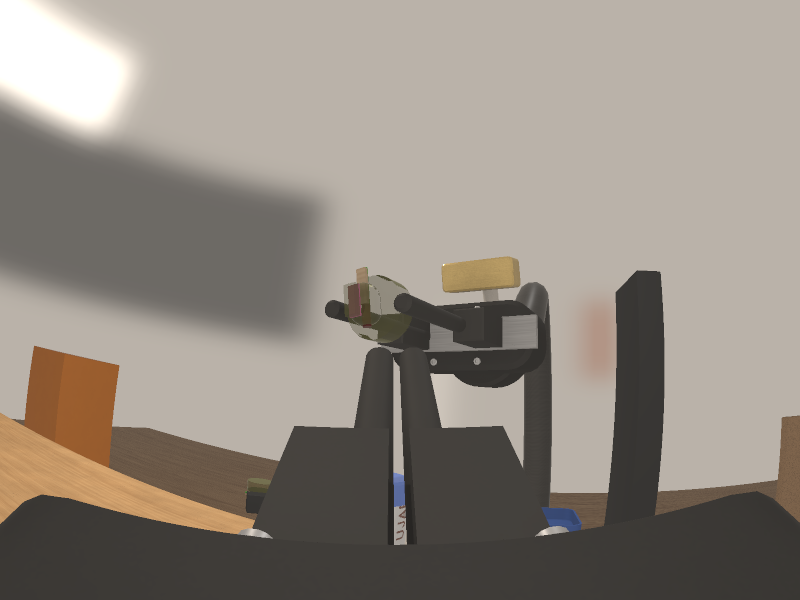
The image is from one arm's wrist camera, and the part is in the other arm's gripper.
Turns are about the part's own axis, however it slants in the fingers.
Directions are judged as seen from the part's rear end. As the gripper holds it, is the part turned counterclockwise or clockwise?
Clockwise
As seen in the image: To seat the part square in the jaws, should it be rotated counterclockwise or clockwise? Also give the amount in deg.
8° clockwise
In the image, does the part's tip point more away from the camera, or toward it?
Toward
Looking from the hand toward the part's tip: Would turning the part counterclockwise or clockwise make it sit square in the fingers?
Counterclockwise
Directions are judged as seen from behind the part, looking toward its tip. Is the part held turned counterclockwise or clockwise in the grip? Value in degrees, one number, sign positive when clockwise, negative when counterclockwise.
8
